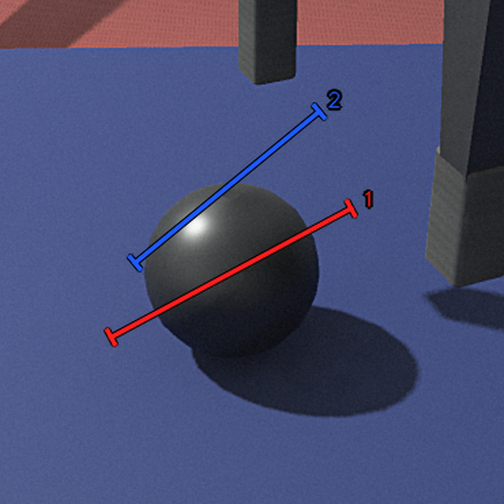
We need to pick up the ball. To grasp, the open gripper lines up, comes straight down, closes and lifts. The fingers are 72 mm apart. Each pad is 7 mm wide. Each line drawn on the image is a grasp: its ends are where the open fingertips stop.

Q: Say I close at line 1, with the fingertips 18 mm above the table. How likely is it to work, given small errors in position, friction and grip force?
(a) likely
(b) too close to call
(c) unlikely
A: a
